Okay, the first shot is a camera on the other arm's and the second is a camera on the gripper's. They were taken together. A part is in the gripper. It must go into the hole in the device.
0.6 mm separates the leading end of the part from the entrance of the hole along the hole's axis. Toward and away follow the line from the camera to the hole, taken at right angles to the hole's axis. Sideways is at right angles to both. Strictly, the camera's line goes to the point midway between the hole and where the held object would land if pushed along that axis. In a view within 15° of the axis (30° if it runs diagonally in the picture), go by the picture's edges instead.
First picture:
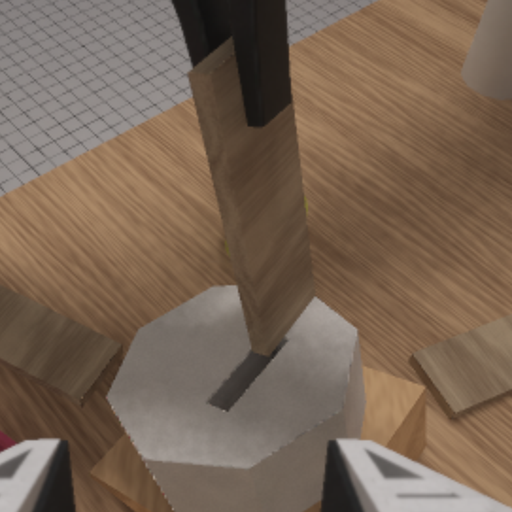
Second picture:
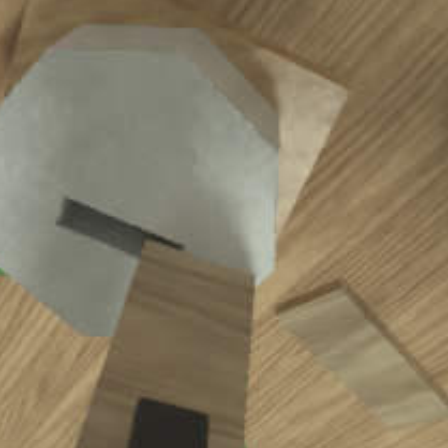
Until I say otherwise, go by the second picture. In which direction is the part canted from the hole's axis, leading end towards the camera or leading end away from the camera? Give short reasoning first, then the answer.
Leading end at (198, 266)
50 mm back along its center line: (176, 373)
If it were straight, that would be at (175, 365)
The difference has a component of 7.4 px away from the camera
At about 3.78 px/mm, that's 7.4 / 3.78 = 2.0 mm
Its rear end leans asin(2.0 / 50) = 2° that way, so its leading end points towards the camera
Final answer: towards
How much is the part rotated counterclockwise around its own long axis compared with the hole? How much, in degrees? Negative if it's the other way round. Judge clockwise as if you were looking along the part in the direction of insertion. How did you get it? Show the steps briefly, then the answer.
Across its leading end, its midline runs from (143, 248) to (251, 284)
Matched to the hole, that would run from (144, 245) to (250, 287)
So it's rolled about 4° counterclockwise
Final answer: 4
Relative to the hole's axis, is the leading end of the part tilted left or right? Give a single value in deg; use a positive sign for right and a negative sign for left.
-1
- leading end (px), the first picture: (284, 323)
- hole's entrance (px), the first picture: (248, 369)
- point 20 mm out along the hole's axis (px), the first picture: (233, 324)
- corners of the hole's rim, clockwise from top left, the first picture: (267, 332), (288, 339), (227, 411), (206, 401)
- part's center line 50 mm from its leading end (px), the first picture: (262, 189)
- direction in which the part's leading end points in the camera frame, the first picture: [0.23, 0.64, 0.73]
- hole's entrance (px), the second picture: (120, 236)
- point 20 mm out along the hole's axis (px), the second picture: (105, 268)
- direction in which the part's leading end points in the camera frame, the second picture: [0.01, -0.58, 0.81]
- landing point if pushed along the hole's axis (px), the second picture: (198, 266)
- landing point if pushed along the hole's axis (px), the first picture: (285, 324)
